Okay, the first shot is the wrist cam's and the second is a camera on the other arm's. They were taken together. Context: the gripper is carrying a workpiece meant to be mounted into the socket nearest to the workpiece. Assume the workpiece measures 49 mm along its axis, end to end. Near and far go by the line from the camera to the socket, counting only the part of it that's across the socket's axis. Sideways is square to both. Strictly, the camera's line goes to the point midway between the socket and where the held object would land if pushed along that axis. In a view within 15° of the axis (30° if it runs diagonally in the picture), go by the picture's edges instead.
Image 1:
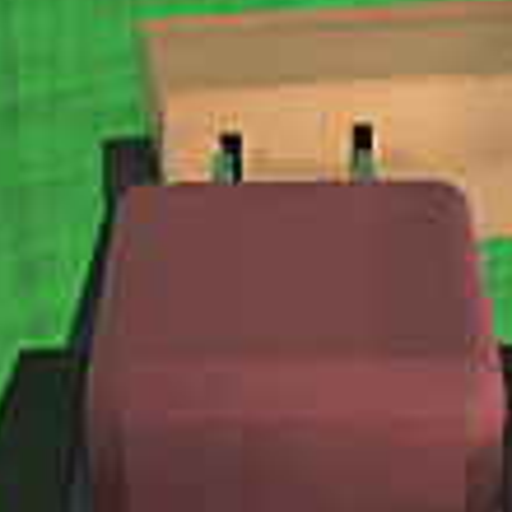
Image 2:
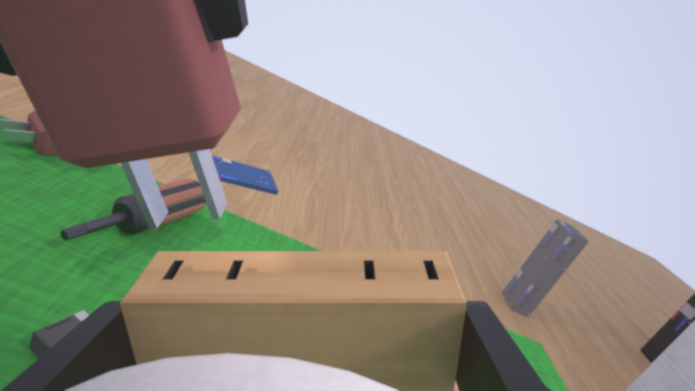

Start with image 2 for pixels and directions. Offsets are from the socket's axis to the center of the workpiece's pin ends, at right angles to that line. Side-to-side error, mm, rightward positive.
-1.0 mm

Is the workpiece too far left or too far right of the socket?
left

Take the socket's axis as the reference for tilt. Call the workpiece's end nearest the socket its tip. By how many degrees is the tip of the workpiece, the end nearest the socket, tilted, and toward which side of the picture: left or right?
9.6° to the right

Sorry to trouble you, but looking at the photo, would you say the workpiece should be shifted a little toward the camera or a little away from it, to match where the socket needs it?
toward

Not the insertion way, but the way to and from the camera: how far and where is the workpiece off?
3.0 mm too far from the camera
